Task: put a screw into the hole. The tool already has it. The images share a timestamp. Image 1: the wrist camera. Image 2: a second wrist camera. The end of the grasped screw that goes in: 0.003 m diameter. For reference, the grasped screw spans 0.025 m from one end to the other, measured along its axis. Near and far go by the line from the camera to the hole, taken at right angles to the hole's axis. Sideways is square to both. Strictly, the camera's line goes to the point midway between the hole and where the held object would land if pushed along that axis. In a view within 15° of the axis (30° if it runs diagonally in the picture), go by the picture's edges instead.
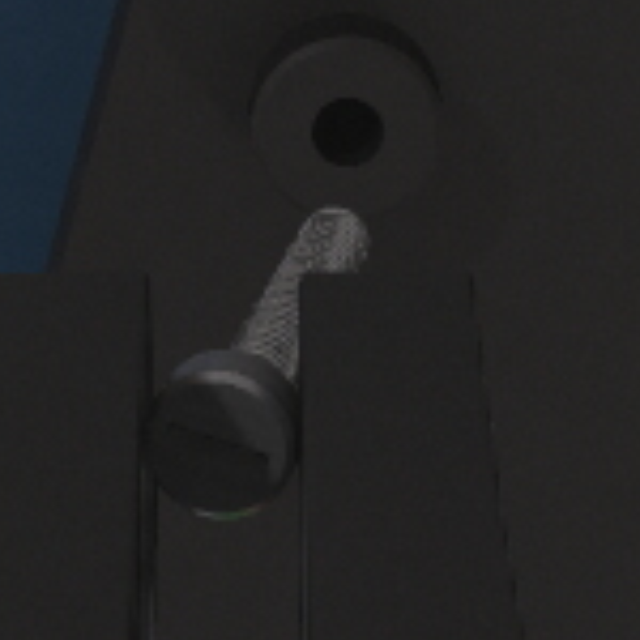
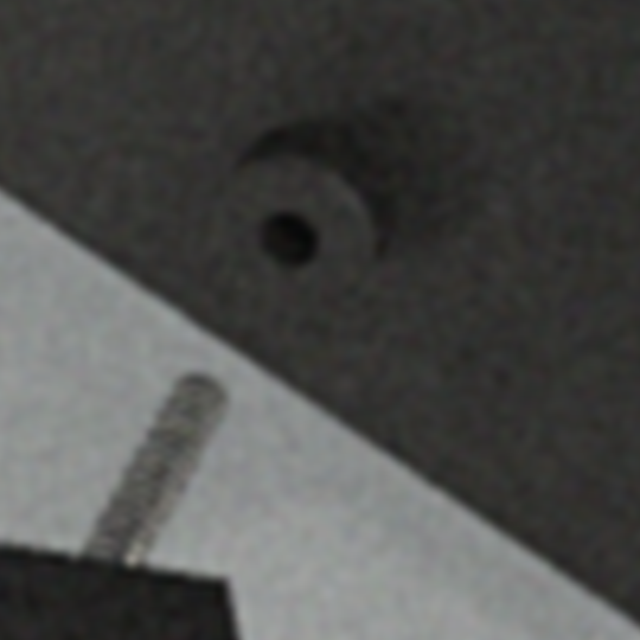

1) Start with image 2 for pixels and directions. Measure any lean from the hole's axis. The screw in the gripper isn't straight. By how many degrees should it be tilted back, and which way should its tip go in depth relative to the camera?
11.0°, tip away from the camera
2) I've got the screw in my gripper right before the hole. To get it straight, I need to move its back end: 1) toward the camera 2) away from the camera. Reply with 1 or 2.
1
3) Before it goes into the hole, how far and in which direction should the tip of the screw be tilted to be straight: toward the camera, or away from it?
11.0° away from the camera
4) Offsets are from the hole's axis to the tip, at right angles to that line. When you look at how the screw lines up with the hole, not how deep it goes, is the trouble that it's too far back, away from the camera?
Yes
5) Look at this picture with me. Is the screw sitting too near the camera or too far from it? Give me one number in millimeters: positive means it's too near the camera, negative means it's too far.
-1 mm
